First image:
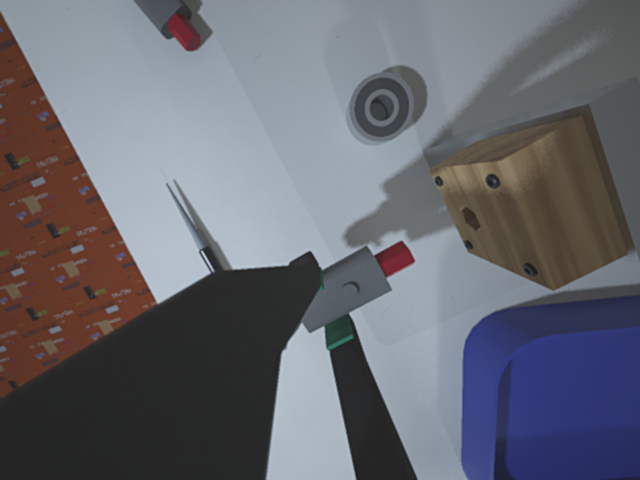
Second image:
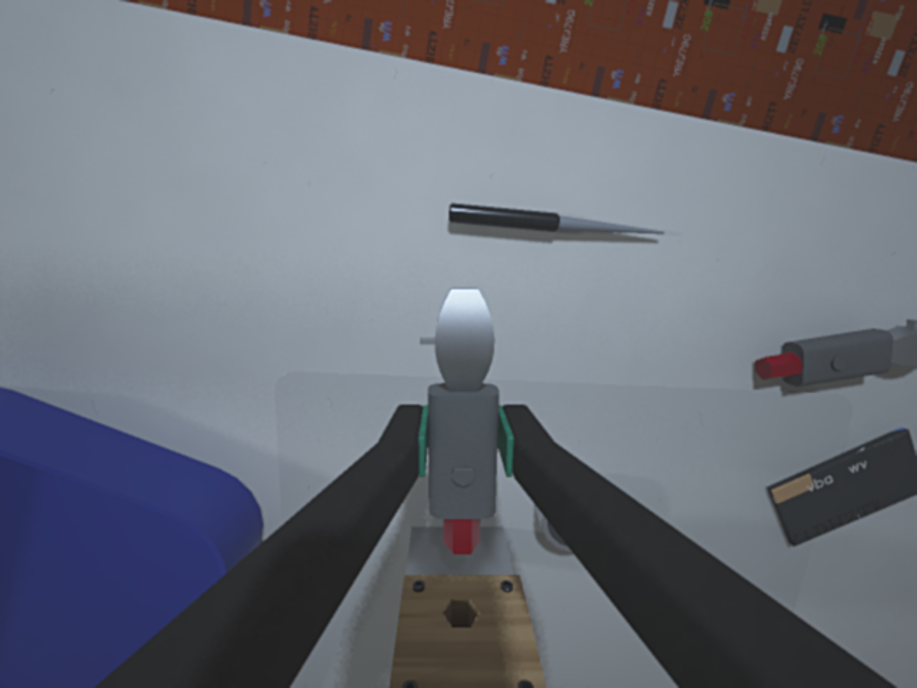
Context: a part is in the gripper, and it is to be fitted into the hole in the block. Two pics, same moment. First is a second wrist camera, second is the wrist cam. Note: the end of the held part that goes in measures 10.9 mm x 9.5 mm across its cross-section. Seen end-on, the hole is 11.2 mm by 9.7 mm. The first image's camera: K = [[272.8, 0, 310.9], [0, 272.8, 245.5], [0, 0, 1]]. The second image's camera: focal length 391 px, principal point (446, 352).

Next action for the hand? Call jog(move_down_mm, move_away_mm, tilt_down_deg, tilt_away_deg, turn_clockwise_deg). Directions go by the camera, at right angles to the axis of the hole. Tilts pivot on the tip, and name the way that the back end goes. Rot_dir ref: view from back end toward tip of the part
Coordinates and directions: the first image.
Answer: jog(0.0, 0.0, 0, 0, 0)
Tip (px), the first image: (408, 251)
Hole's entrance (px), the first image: (469, 218)
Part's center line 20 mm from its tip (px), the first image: (361, 276)
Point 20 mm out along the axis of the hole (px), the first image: (420, 245)
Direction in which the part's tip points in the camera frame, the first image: [0.86, -0.49, -0.12]
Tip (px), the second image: (461, 543)
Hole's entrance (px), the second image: (460, 612)
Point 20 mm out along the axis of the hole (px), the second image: (461, 558)
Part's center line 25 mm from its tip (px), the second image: (462, 467)
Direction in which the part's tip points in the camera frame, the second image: [0.00, 0.97, 0.23]
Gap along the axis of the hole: 25.3 mm
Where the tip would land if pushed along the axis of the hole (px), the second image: (460, 612)
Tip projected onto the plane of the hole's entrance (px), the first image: (469, 218)
